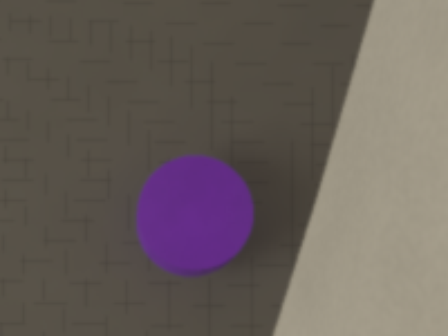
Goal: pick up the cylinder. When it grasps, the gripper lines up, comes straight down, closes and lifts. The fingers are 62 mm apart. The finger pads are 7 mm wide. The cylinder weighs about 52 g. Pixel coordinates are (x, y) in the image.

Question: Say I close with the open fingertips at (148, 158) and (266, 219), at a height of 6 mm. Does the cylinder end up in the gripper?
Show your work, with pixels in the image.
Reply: Way in: clear.
The fingers overlap it by 22 mm from their tips.
Width at the pads: 45 mm
Once gripped, the pads press on it about 20° from head-on.
Weight: about 52 g
Center of mass: (193, 217), 16 mm horizontally from the middle of where it's gripped
The pads can hold that.
Answer: Yes
